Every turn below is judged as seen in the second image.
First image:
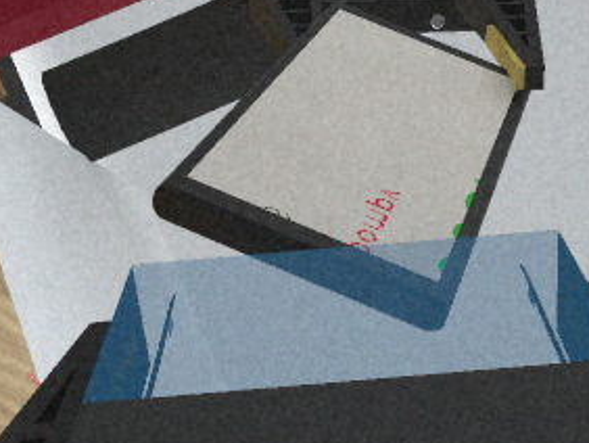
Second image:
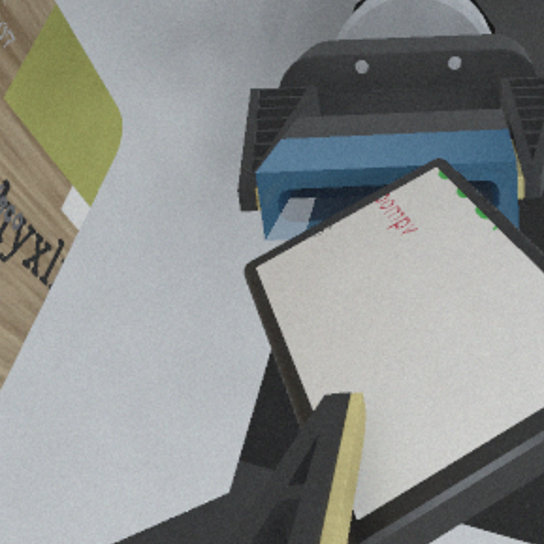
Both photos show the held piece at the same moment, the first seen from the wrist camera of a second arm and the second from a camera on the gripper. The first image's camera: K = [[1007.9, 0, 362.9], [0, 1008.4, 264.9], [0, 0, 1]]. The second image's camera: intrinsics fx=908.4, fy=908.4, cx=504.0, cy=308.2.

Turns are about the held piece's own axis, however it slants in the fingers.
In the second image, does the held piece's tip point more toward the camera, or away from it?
away
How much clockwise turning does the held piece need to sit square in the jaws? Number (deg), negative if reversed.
+18
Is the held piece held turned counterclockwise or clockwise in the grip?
counterclockwise
